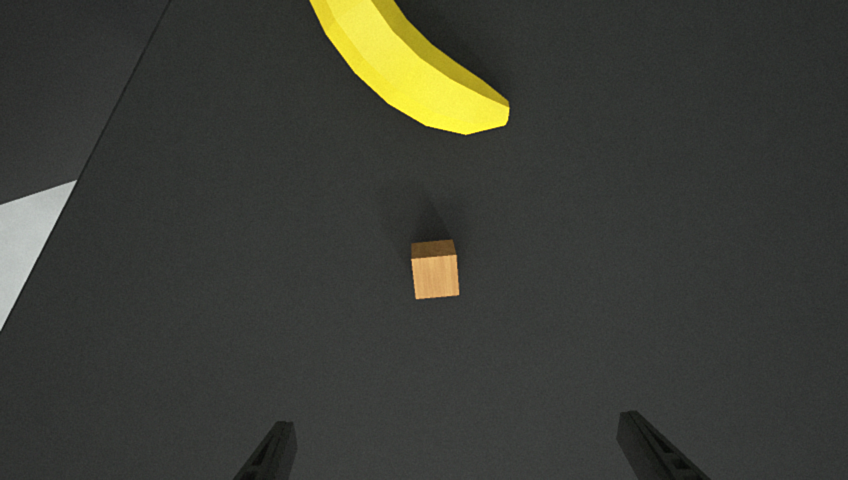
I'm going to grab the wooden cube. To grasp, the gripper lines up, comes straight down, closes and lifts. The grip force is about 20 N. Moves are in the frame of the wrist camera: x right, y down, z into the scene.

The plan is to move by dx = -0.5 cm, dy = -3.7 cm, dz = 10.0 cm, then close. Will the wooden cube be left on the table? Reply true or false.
false
